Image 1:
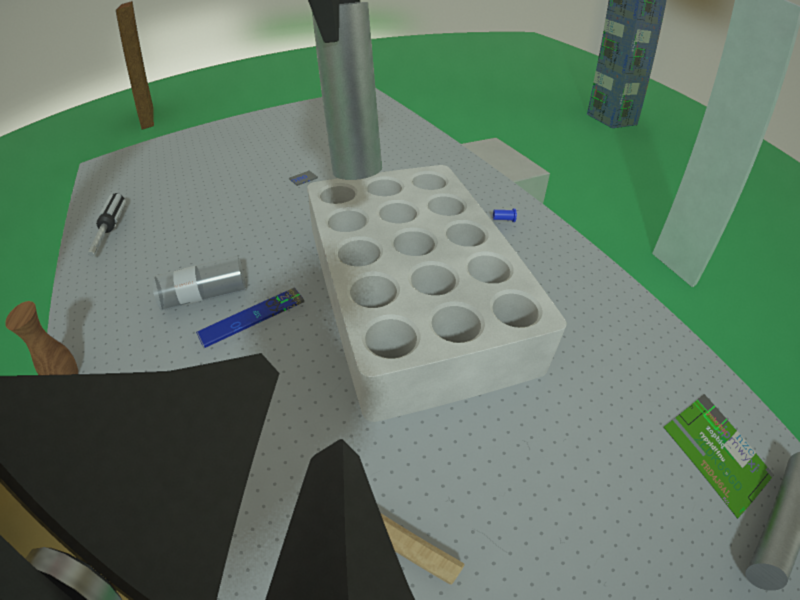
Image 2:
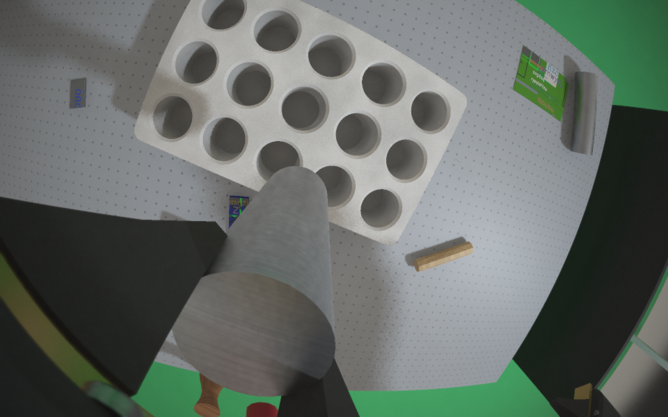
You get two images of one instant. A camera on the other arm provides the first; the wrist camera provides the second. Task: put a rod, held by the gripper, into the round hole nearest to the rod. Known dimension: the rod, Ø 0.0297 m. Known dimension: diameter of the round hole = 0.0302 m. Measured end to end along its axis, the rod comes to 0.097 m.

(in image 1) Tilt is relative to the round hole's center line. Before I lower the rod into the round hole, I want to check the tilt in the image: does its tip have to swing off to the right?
No
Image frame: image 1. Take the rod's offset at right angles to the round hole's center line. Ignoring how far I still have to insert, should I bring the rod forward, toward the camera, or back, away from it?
I should bring it back.
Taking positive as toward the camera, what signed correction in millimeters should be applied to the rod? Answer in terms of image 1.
-10.7 mm
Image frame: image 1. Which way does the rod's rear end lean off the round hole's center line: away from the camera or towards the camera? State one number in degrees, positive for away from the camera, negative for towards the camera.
+6
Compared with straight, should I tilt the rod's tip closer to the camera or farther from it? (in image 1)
Farther from the camera.
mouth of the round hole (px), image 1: (358, 250)
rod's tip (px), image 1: (357, 169)
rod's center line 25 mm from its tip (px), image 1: (352, 130)
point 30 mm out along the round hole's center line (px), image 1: (357, 215)
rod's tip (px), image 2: (295, 197)
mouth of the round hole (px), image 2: (278, 163)
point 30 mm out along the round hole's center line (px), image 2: (276, 171)
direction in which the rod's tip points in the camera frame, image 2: [-0.03, -0.29, 0.96]
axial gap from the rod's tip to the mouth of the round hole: 70.1 mm
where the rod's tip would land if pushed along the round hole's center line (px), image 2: (291, 170)
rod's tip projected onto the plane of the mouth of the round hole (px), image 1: (361, 260)
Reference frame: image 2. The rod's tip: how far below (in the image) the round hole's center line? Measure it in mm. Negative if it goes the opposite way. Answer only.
+5.5
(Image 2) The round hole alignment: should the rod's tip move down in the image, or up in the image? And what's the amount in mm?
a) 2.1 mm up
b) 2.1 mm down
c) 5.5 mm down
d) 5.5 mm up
d
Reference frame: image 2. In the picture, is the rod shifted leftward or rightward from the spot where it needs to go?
It's shifted rightward.
